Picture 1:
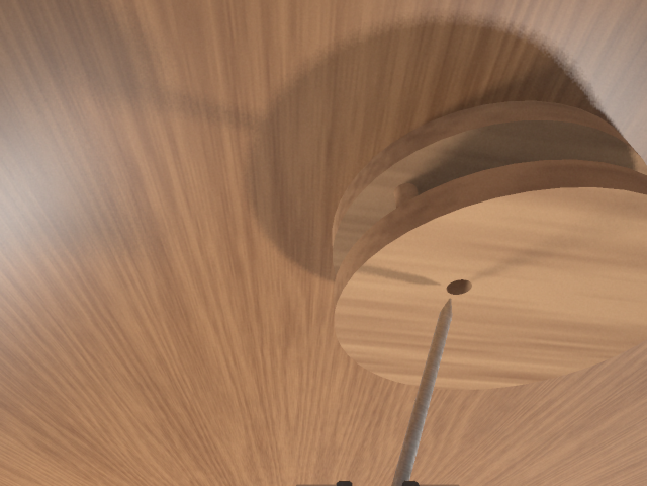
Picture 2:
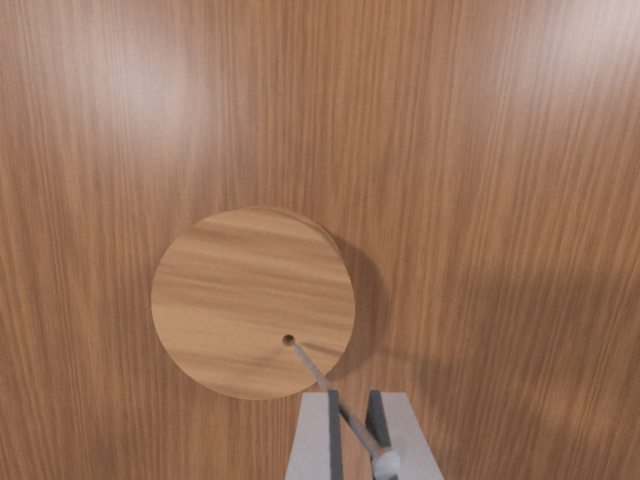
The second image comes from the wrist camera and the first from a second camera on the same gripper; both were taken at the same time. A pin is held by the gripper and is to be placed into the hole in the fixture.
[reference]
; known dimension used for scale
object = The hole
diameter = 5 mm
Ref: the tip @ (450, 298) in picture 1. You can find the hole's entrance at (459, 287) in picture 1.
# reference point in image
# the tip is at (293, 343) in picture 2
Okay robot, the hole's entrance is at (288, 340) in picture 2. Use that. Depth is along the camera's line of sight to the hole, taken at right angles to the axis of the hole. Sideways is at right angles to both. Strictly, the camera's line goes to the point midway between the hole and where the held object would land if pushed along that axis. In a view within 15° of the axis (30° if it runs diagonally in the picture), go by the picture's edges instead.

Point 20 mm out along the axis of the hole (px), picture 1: (485, 384)
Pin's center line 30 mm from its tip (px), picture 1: (407, 457)
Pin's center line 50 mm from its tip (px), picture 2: (369, 442)
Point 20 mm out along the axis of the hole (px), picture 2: (280, 377)
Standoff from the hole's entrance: 2.4 mm
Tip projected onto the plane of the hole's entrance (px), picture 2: (294, 339)
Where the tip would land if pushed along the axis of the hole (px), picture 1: (447, 288)
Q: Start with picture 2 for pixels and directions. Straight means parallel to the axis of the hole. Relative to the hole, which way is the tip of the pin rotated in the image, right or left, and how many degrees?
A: Left, 20 degrees
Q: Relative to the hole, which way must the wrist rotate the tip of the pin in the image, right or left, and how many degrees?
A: Right, 20 degrees
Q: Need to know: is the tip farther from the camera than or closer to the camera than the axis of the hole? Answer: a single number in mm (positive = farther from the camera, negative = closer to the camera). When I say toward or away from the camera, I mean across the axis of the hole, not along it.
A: -0.8
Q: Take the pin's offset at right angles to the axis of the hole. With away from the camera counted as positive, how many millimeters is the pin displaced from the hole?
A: -0.8 mm
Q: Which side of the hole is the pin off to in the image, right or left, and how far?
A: Right, 2.1 mm
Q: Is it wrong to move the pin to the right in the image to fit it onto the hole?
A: Yes
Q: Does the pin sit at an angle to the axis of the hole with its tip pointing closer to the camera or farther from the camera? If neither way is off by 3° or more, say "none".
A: Farther
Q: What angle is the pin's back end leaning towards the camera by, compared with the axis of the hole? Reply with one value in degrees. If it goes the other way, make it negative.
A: 14
